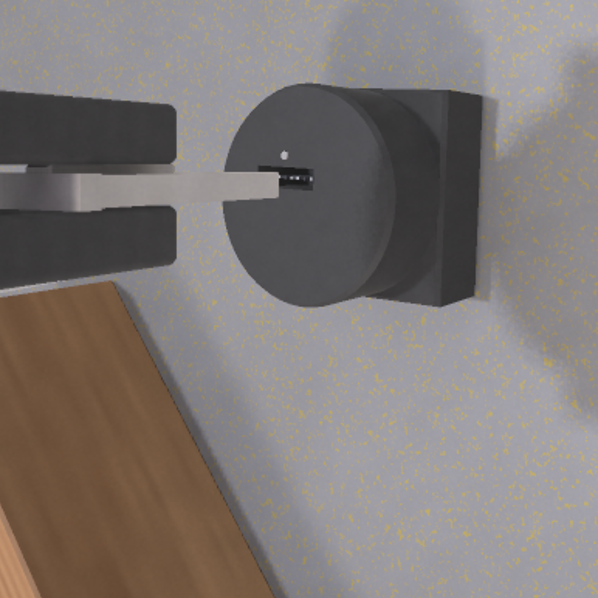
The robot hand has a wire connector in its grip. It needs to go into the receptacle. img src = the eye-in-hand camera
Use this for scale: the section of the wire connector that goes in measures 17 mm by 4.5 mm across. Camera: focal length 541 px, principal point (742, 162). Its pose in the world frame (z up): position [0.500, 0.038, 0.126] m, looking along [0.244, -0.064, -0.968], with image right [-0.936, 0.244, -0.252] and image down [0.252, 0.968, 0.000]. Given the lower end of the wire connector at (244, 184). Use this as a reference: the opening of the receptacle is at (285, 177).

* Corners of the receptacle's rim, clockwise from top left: (258, 165), (313, 168), (313, 191), (257, 186)
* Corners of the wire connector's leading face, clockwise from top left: (210, 171), (279, 172), (279, 197), (210, 196)
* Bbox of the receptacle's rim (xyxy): [257, 165, 313, 191]
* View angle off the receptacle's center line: 55 degrees
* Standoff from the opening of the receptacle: 26.0 mm
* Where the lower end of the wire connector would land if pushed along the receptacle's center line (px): (375, 179)
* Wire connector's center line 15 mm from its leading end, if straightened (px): (133, 188)
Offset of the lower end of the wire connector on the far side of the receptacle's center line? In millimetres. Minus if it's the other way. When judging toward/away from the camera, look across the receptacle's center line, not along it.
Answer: -27.2
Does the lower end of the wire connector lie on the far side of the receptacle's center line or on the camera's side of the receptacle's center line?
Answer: Camera's side
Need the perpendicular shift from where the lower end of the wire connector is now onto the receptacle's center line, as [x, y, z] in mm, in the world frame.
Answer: [26.3, -7.1, 0.0]
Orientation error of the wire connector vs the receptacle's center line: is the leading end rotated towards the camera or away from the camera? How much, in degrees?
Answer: 0 degrees
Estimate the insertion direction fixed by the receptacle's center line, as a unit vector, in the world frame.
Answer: [0.00, 0.00, -1.00]
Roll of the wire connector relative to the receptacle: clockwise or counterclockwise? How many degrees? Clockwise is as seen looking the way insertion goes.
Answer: Counterclockwise, 3 degrees
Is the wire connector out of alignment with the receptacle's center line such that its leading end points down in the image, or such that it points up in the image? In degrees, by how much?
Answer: 0 degrees
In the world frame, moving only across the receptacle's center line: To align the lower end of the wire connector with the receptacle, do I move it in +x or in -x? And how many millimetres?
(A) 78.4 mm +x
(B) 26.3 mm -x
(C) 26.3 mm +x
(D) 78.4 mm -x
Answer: C
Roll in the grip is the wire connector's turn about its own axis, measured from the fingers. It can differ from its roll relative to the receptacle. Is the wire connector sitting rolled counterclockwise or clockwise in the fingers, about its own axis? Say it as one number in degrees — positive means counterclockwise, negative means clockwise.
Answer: 0
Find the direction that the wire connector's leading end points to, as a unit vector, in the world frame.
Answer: [0.00, 0.00, -1.00]
